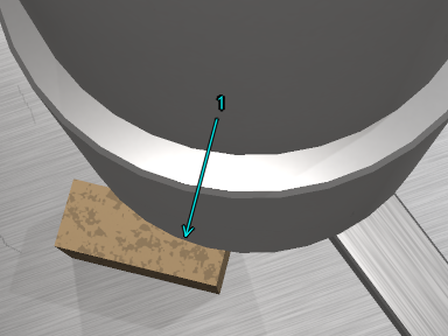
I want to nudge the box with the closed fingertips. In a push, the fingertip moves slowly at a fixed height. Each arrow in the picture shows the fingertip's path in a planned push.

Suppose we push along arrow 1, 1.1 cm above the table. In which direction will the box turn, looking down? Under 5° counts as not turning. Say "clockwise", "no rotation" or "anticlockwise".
clockwise

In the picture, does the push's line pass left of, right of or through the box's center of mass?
Right of it

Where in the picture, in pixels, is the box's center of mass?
[149, 238]

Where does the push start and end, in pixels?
From [216, 119] to [185, 236]
